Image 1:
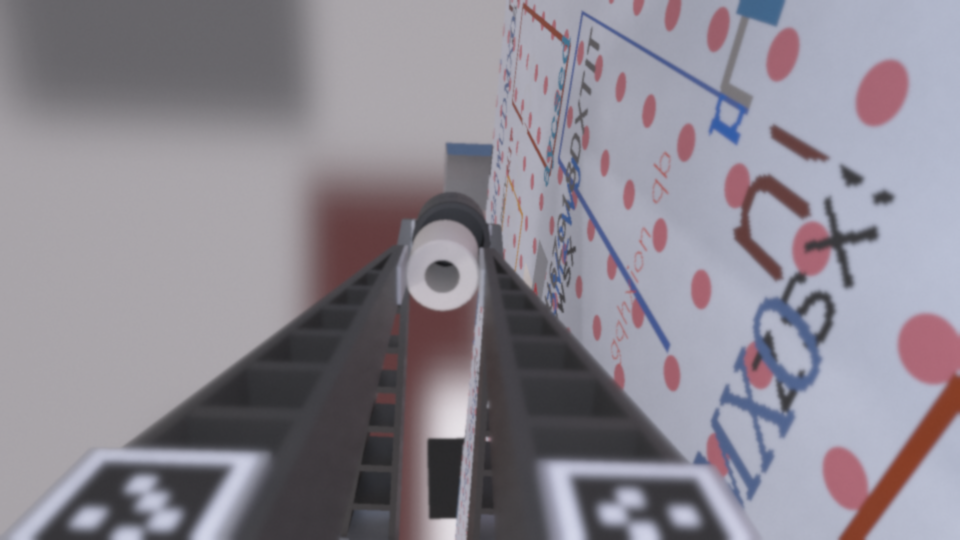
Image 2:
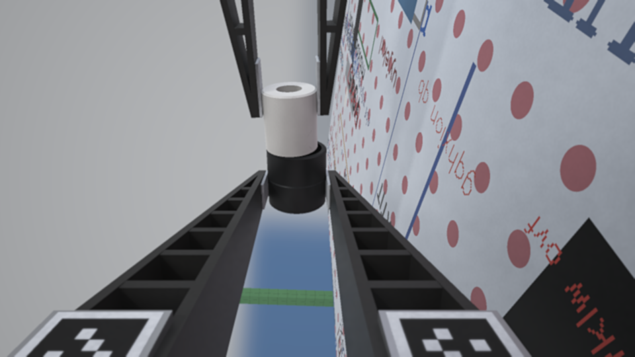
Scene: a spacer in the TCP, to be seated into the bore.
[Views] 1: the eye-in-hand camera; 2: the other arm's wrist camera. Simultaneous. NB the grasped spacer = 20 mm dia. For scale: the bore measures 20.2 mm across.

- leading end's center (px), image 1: x=445, y=252
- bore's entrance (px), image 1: x=451, y=240
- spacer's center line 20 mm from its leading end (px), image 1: x=442, y=273
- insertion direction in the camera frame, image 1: [-0.03, -0.26, 0.97]
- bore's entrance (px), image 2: x=296, y=147
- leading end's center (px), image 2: x=291, y=145
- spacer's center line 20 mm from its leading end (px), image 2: x=289, y=95
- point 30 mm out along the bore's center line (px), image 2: x=295, y=70
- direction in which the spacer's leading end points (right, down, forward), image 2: [0.02, 0.87, 0.48]
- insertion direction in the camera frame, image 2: [0.00, 0.91, 0.42]
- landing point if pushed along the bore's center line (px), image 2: x=291, y=150
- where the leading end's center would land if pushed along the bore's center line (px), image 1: x=445, y=250

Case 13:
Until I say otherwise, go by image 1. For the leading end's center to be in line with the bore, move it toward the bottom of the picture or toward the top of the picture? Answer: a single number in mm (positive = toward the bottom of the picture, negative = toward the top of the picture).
-3.2

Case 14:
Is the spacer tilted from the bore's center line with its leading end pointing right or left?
right

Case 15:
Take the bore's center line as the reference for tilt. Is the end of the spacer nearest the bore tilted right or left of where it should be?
right

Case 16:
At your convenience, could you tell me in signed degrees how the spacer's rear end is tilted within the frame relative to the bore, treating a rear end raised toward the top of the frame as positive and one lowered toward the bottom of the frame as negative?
-4°

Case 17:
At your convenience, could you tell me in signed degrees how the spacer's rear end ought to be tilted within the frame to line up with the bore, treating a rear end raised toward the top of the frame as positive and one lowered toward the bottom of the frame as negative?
+4°
